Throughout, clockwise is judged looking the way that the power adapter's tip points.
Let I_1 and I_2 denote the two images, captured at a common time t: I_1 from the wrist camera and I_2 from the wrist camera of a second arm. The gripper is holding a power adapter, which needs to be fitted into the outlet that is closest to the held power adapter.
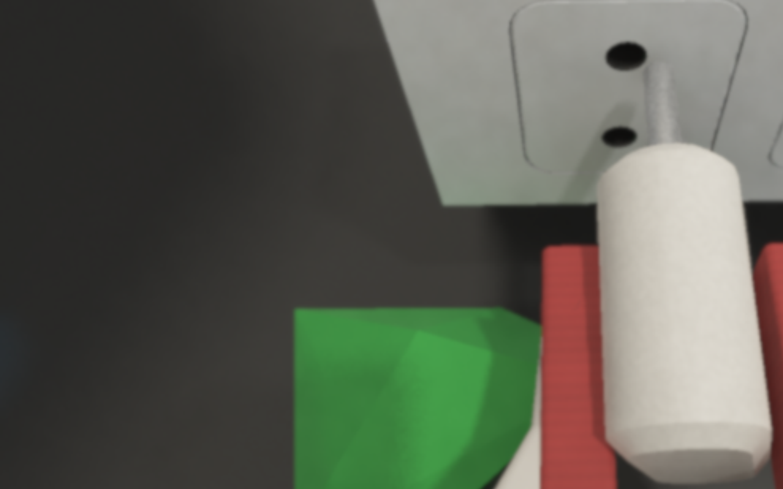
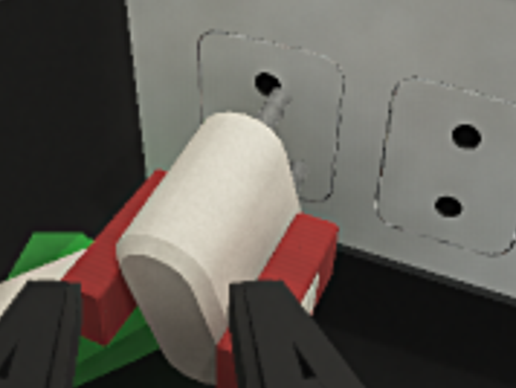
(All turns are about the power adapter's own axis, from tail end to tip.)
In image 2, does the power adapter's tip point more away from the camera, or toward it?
away

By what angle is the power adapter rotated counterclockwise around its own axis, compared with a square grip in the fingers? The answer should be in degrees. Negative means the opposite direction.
14
